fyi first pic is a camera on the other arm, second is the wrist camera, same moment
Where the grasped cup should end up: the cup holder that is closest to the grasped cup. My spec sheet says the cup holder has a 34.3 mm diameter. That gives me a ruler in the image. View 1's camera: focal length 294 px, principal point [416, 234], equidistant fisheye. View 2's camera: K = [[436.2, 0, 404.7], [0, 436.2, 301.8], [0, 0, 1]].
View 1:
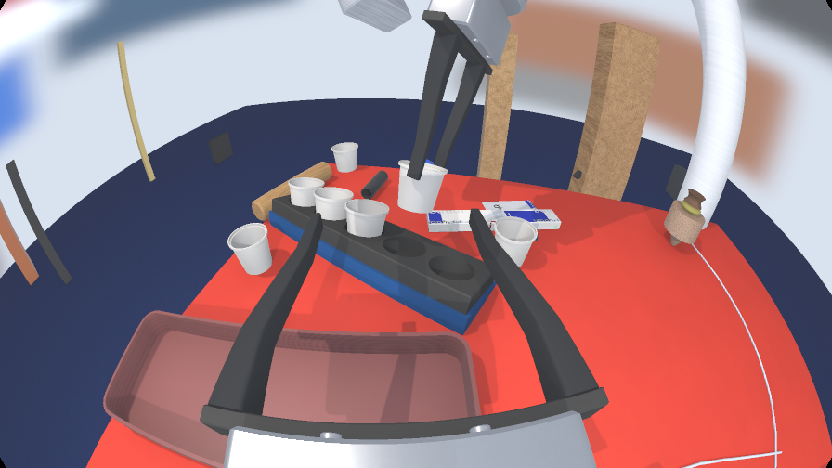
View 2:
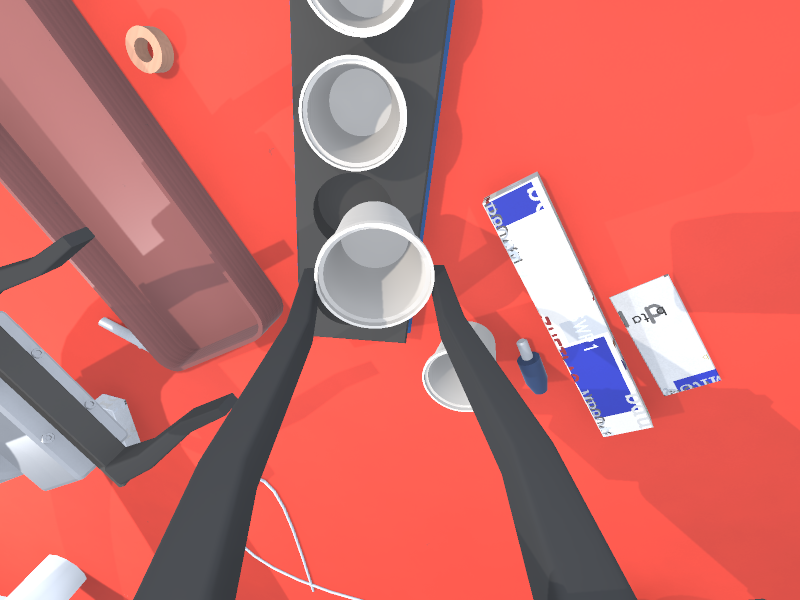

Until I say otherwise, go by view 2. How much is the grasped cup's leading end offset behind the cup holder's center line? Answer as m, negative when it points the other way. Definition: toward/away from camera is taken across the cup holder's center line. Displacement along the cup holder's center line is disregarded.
-0.004

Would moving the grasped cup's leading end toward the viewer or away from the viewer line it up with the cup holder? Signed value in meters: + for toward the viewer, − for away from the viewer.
-0.004

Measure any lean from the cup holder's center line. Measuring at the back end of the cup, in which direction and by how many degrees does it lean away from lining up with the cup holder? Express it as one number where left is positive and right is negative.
-3°

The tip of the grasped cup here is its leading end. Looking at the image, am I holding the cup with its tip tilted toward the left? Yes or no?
Yes
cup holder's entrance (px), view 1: [404, 246]
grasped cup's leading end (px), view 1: [415, 207]
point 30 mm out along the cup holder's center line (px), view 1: [410, 209]
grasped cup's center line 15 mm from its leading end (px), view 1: [418, 188]
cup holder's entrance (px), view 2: [353, 213]
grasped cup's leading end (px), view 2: [374, 236]
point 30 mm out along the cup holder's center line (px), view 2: [346, 242]
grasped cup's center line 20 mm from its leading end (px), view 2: [374, 260]
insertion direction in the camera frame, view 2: [-0.01, -0.53, 0.85]
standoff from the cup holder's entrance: 0.029 m
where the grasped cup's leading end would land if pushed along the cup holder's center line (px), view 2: [378, 209]
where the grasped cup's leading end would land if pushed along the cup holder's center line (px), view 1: [409, 241]
